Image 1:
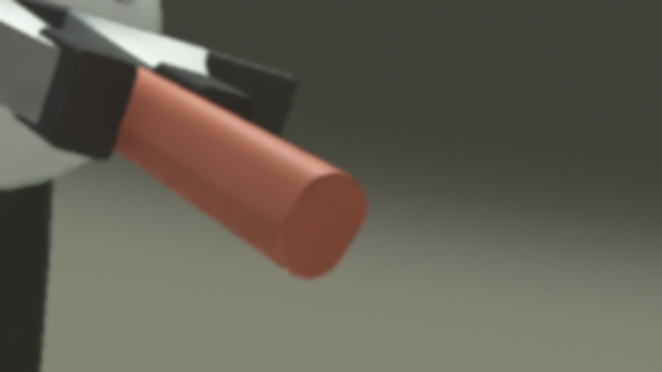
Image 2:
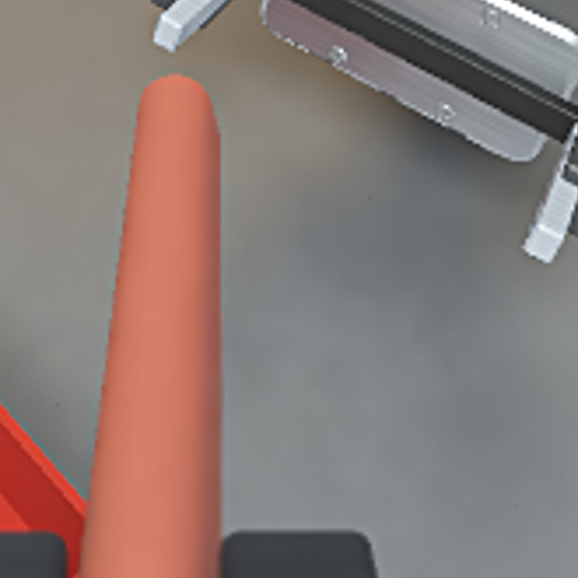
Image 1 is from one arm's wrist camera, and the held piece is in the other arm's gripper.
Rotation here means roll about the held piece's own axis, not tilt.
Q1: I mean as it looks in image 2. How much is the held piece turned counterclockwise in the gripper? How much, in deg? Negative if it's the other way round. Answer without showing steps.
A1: +15
